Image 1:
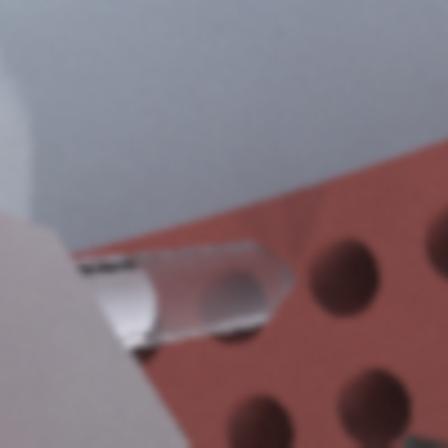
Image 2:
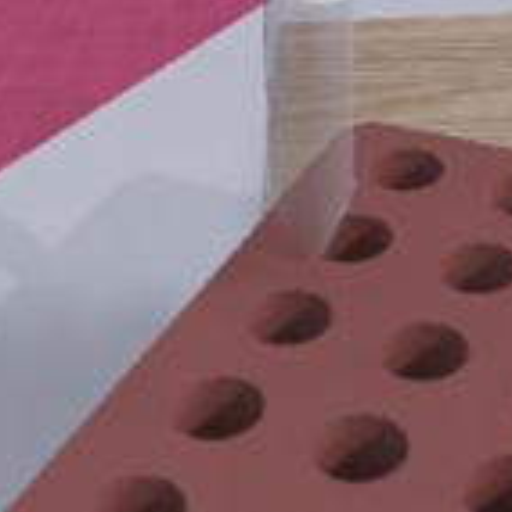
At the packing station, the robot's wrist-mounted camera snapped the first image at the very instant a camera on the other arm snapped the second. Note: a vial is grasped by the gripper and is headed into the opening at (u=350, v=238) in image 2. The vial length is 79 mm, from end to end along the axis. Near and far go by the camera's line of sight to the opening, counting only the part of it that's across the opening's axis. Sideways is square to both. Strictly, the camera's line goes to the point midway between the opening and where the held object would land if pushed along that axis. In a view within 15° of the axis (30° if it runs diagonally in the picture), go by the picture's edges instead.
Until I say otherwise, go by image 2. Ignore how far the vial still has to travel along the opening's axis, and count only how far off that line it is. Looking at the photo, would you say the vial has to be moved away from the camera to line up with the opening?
Yes
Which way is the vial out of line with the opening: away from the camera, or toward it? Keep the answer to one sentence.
It is out of line toward the camera.
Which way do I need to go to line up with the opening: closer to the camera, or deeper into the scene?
Deeper into the scene.
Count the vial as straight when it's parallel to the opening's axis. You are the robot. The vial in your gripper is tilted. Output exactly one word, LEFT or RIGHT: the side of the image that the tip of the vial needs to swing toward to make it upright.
RIGHT
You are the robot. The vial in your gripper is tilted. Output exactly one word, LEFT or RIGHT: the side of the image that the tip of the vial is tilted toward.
LEFT
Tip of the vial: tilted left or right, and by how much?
Left by 3°
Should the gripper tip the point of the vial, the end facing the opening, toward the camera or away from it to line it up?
Away from it
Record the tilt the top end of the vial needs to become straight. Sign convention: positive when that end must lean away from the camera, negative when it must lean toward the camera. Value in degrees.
-4°
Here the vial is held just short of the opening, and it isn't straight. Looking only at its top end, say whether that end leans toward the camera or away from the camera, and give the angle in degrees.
Away from the camera, 4°
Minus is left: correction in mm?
5 mm
